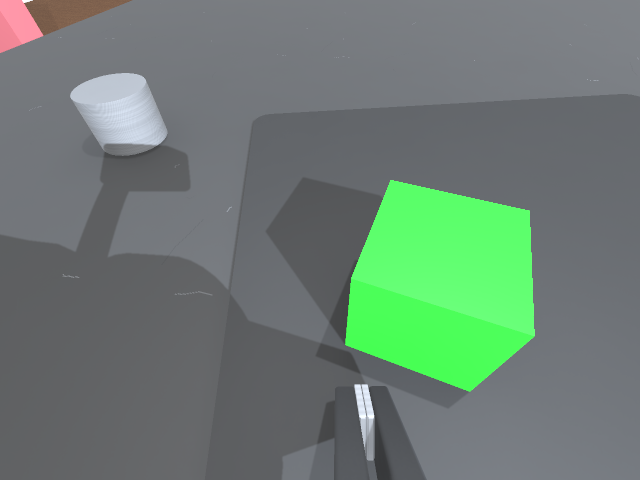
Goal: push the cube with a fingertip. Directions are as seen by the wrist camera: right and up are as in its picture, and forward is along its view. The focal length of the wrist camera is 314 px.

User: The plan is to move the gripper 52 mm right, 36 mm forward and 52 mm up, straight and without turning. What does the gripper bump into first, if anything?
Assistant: The cube

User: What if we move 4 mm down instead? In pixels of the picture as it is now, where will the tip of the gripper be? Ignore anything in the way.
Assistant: (360, 415)

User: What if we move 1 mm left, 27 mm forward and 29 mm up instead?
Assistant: (350, 303)
